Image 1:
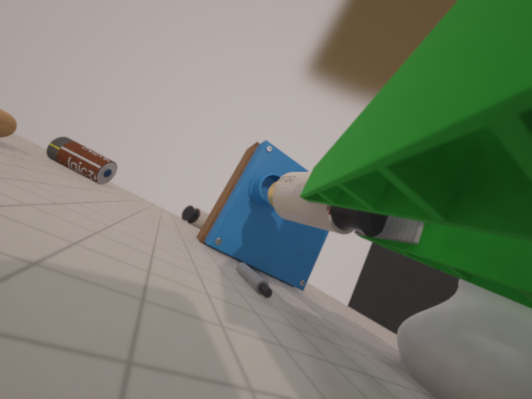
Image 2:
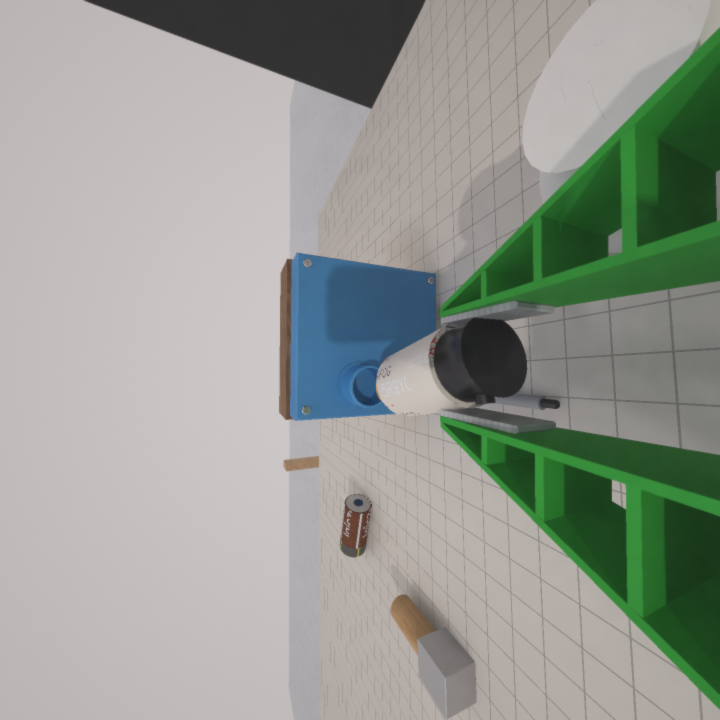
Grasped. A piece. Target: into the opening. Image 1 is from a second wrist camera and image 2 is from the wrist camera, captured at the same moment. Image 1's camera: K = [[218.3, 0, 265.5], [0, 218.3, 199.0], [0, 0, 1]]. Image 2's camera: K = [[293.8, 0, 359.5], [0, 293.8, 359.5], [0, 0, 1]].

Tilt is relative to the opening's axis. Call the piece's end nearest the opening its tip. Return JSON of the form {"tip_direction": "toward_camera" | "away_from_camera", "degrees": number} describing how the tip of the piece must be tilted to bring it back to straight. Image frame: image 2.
{"tip_direction": "toward_camera", "degrees": 2}
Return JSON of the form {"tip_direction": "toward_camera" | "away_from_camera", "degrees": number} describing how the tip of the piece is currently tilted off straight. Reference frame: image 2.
{"tip_direction": "away_from_camera", "degrees": 2}
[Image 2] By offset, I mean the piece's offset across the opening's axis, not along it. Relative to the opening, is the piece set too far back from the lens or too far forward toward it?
Too far back from the lens, 5.4 mm.
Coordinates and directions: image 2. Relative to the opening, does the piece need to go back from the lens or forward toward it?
Forward toward the lens, 5.4 mm.
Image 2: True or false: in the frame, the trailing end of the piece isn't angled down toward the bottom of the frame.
True
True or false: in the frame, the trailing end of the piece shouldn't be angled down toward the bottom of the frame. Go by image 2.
False
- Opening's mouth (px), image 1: (274, 188)
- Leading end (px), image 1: (278, 194)
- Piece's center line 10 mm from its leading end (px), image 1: (288, 195)
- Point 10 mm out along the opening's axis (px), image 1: (280, 187)
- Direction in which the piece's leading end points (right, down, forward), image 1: [-0.56, -0.09, 0.83]
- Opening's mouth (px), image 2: (370, 386)
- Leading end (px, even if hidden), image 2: (391, 388)
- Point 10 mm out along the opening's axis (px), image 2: (379, 388)
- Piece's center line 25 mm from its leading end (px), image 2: (419, 379)
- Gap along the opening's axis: 12.0 mm
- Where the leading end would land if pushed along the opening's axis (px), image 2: (379, 386)
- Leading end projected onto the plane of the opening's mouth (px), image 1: (270, 195)
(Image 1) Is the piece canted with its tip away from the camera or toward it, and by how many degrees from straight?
Tip toward the camera, 10°
